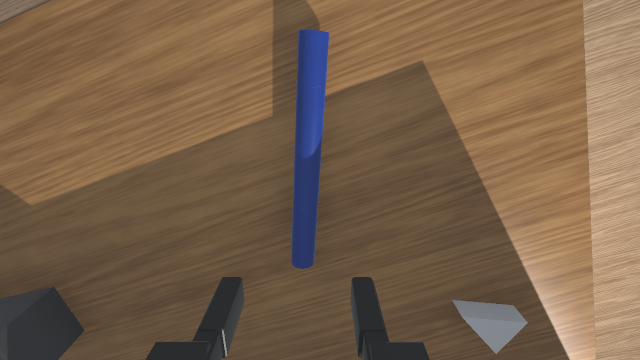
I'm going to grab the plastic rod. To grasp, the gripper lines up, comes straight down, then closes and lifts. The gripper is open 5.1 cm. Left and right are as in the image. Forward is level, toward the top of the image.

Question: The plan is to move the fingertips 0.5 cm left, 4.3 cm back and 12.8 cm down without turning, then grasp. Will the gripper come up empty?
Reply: No
